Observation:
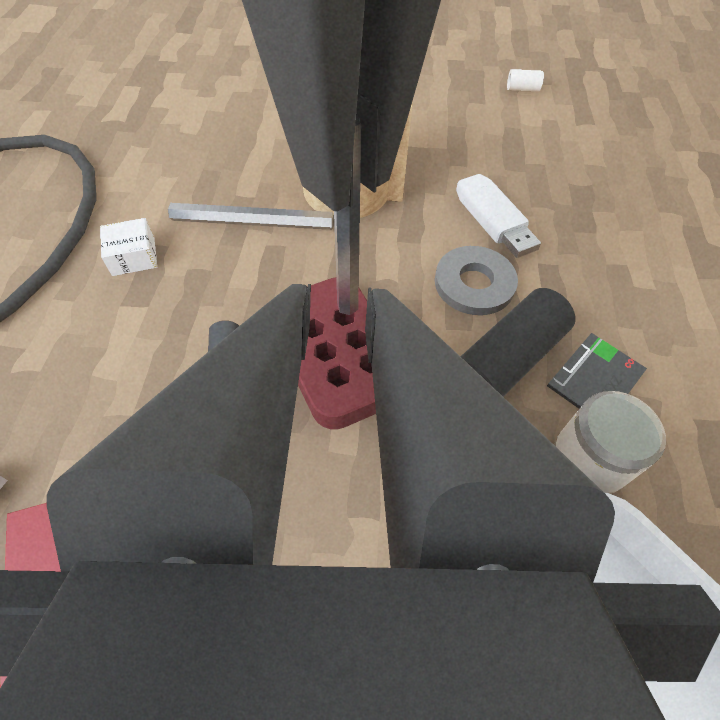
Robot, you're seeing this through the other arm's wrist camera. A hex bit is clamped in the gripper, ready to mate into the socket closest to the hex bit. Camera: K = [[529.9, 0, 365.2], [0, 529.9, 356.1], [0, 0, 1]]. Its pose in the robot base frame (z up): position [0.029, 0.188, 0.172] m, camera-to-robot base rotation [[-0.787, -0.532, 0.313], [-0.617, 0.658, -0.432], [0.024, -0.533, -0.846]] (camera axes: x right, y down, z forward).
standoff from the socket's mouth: 8.7 mm
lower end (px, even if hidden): (347, 307)

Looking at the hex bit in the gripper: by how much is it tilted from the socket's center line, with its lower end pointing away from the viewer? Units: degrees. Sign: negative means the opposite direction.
-2.0

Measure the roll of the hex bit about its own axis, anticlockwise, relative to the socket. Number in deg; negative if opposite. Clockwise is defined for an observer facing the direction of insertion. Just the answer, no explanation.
16.5

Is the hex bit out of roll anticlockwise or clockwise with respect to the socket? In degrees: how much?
anticlockwise, 16.5°

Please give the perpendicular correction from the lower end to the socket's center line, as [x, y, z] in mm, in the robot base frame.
[2.8, -1.2, 0.0]
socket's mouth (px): (344, 316)
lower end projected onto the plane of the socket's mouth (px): (347, 321)

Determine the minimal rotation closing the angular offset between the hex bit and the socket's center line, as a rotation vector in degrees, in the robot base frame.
[-2, -1, 0]

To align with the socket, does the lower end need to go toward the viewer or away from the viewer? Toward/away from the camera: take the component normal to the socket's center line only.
away

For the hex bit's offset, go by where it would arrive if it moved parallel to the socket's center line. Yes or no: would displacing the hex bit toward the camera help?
No
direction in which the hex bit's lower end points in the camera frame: [-0.02, 0.56, 0.83]

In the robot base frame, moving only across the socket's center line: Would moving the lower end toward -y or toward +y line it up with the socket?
-y
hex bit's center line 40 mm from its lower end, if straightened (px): (347, 225)
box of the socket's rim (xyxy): [333, 307, 354, 325]
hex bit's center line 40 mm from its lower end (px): (346, 222)

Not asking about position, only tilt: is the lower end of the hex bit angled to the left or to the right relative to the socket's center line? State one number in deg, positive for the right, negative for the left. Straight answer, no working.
0.1

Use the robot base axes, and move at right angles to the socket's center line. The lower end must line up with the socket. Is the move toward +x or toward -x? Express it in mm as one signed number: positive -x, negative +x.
-2.8
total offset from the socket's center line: 3.0 mm
